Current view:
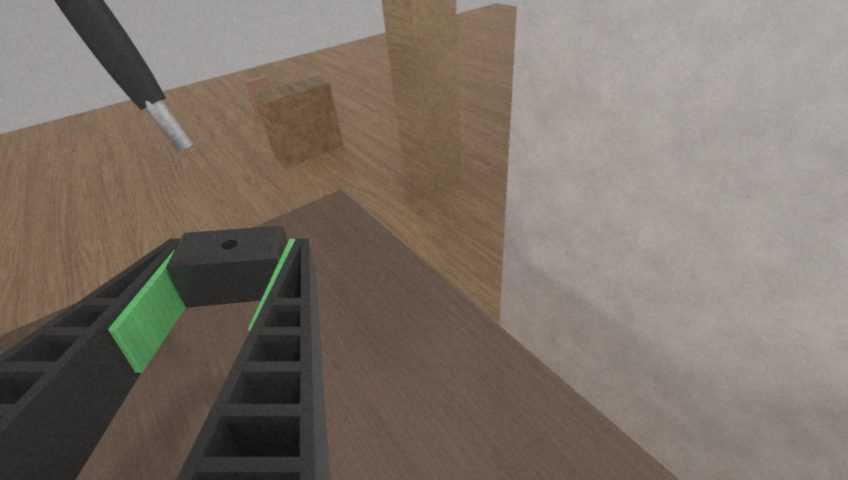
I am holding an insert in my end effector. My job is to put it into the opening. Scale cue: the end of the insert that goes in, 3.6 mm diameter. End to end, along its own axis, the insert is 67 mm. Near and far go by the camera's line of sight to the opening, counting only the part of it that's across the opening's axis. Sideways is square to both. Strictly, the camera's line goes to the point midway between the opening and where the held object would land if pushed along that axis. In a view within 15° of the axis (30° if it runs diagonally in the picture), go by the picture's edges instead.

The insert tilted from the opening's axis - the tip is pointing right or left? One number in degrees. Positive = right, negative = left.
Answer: 15
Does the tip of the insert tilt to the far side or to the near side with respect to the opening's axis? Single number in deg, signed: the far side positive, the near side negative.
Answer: -19
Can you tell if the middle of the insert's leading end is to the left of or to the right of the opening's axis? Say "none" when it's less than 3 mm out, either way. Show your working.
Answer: Tip at (185, 148), opening at (229, 244)
Gap along the axis ≈ 28.0 mm
Pushed straight in, it lands at (222, 246)
Its miss has a component of 7.5 px left
Scale that way ≈ 4.16 px/mm
Offset = 7.5 / 4.16 = 1.8 mm
Answer: none
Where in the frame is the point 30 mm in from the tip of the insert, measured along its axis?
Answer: (81, 4)
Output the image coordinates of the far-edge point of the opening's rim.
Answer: (228, 240)
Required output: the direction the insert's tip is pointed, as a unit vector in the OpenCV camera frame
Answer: [0.38, 0.80, 0.46]
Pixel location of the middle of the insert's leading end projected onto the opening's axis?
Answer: (194, 146)
